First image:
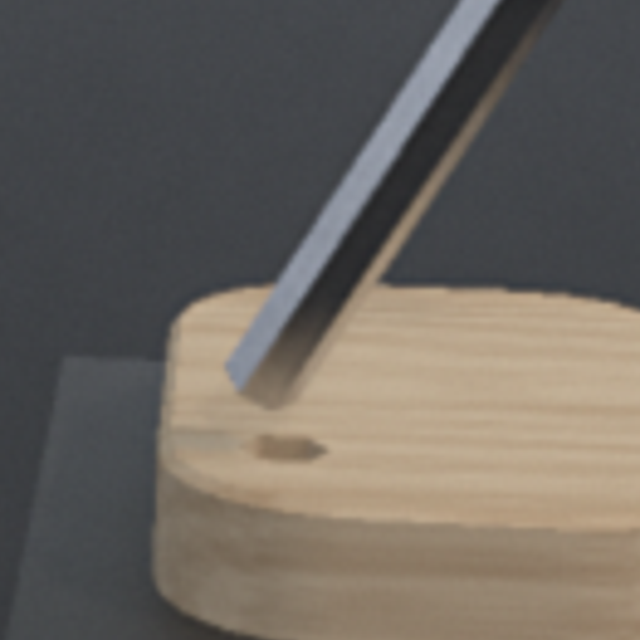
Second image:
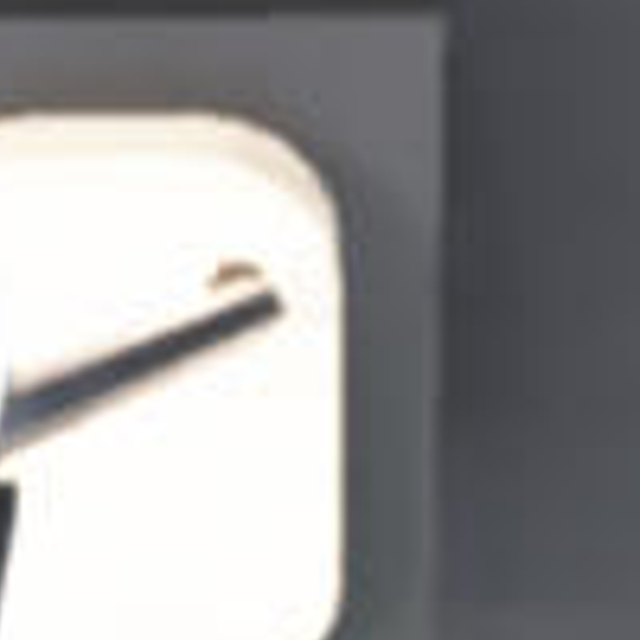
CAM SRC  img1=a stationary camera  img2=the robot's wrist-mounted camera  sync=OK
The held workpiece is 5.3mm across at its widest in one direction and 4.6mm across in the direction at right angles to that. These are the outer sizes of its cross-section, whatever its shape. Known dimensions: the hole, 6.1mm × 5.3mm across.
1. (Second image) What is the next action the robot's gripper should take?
Swing the held workpiece's back end 27.3° right and 14.4° to the far side, pivoting on its tip. Move the held workpiece 2 mm left. Then slide it straight in.
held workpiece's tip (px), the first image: (257, 387)
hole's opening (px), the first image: (284, 448)
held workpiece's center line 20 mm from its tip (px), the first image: (410, 155)
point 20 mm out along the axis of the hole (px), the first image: (296, 154)
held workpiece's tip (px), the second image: (261, 308)
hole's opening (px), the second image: (239, 287)
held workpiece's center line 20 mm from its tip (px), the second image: (135, 362)
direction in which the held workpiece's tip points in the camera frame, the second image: [0.44, -0.15, 0.88]
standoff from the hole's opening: 4 mm
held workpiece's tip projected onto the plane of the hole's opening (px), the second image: (262, 283)
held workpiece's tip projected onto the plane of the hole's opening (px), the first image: (254, 448)
